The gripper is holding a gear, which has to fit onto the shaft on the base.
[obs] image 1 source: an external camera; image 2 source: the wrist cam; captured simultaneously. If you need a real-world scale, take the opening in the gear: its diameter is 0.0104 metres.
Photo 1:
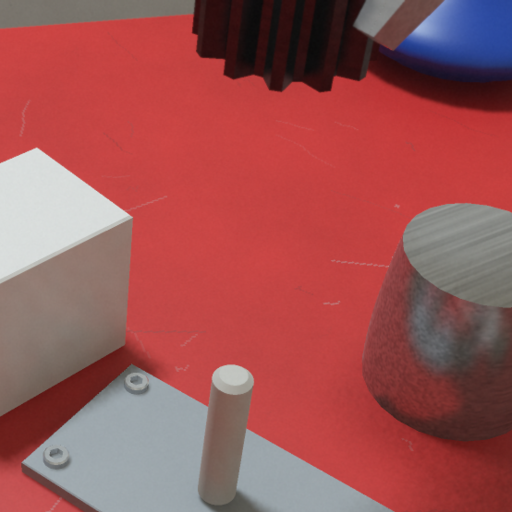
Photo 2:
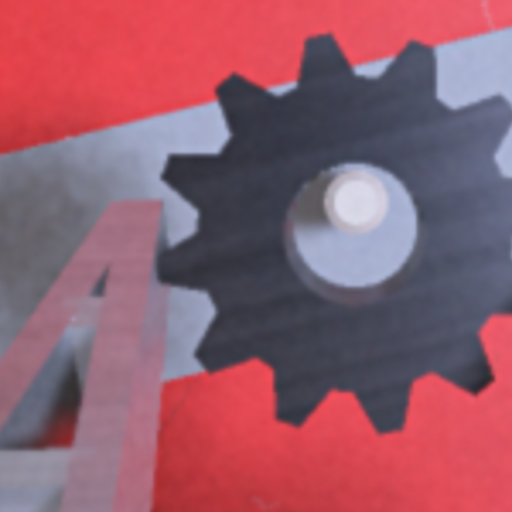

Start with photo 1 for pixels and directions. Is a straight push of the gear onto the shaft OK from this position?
Yes. It's lined up and straight, so guide it straight on.
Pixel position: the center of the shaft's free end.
(233, 375)
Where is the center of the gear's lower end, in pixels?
(284, 43)
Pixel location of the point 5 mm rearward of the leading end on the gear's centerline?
(288, 15)
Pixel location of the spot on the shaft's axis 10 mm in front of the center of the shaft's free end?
(239, 338)
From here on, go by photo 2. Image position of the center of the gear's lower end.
(355, 225)
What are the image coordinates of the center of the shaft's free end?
(356, 202)
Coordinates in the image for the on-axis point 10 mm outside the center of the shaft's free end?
(356, 204)
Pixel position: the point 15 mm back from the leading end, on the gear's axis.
(354, 233)
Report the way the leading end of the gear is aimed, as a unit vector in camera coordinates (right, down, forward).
[0.01, -0.03, 1.00]
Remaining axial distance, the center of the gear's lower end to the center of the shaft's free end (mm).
75.3 mm
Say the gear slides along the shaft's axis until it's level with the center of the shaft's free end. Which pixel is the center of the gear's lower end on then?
(353, 202)
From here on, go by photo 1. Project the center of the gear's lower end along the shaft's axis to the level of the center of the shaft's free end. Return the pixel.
(234, 375)
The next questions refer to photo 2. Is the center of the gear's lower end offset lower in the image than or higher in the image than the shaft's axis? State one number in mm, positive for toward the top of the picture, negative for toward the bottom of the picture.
0.0
